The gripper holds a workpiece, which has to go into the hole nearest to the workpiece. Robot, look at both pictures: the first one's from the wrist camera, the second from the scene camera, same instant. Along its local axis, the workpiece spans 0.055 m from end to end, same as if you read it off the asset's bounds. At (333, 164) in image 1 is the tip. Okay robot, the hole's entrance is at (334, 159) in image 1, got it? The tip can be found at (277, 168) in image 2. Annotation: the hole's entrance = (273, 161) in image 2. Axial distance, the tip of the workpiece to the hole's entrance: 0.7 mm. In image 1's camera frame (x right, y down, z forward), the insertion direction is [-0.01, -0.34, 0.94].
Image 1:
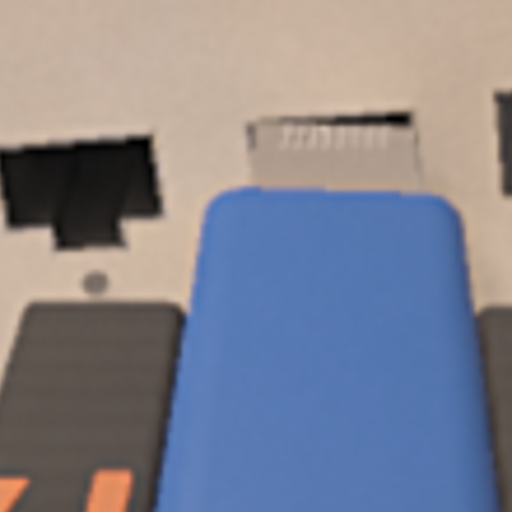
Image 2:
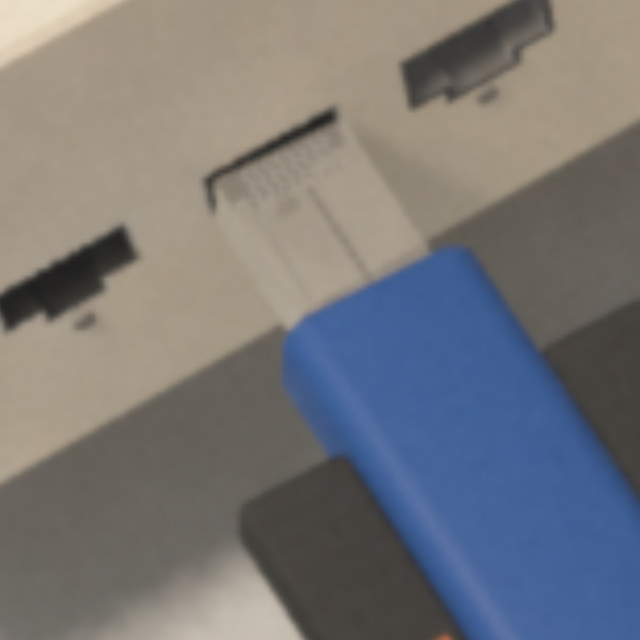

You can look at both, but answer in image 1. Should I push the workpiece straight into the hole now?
No. Turn the workpiece 8 degrees anticlockwise, as seen from its back end. Then guide it straight in.
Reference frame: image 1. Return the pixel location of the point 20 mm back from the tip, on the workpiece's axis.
(331, 305)
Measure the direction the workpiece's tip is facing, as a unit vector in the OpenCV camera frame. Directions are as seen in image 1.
[-0.01, -0.34, 0.94]
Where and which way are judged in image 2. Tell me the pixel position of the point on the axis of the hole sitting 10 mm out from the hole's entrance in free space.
(337, 257)
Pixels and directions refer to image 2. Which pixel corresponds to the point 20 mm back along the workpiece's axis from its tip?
(406, 362)
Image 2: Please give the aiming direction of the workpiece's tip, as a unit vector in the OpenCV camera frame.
[-0.54, -0.81, 0.23]
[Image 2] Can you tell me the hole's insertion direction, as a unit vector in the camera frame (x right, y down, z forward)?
[-0.54, -0.81, 0.23]
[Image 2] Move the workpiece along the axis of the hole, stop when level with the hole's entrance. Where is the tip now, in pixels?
(273, 161)
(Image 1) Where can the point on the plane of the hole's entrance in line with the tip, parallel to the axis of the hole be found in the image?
(333, 159)
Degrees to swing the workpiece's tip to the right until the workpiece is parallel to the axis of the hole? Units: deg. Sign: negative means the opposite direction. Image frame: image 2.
0
